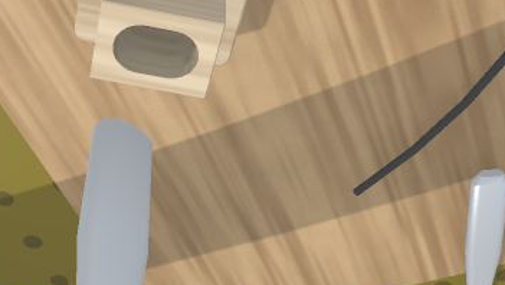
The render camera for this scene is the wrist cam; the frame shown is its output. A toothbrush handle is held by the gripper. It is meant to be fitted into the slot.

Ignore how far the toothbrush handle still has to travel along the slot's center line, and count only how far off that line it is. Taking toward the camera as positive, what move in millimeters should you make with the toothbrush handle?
1 mm

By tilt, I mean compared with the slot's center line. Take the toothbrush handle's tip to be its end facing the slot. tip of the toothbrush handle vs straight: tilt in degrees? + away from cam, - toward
+9°

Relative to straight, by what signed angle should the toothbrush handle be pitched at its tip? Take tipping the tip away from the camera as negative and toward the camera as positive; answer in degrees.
+9°

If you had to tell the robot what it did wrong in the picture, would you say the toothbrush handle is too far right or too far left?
I'd say it's too far left.

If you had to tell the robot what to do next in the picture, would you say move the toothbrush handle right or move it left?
I'd say move it right.

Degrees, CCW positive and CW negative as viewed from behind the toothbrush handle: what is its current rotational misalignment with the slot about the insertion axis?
-18°

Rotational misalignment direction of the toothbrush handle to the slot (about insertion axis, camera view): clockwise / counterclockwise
clockwise

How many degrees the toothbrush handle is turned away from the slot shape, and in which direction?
18° clockwise
